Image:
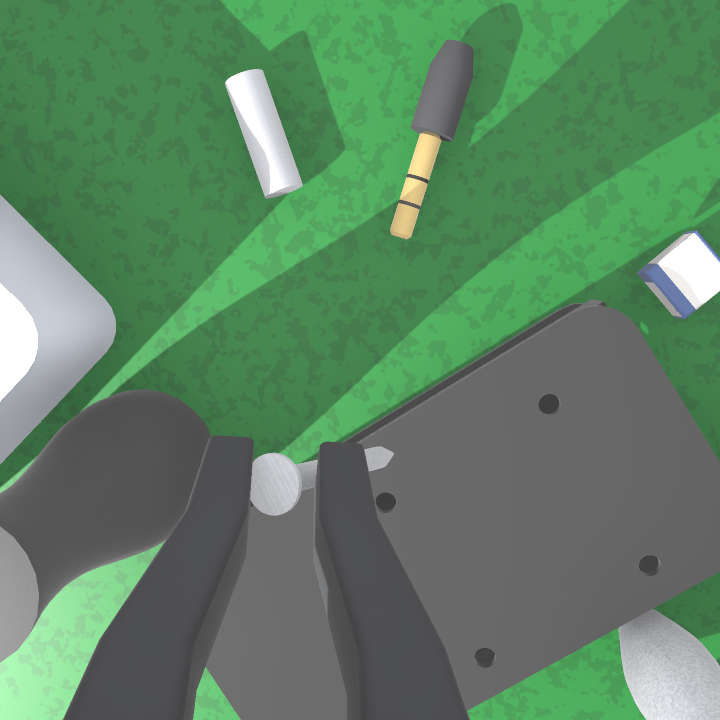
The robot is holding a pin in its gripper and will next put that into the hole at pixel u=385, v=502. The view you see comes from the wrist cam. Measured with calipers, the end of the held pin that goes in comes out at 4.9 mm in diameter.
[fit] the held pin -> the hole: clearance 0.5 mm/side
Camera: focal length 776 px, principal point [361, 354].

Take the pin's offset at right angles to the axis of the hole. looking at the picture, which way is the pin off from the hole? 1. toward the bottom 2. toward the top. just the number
2
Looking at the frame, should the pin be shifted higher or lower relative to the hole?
Lower
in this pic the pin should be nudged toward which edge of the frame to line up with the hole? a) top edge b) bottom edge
b
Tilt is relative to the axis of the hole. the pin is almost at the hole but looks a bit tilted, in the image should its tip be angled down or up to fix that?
its tip should be angled up.
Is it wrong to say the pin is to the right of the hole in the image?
No
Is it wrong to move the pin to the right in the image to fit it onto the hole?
Yes
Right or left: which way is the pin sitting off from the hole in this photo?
right
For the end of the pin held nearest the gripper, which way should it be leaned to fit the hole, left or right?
right
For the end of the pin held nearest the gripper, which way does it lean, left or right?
left
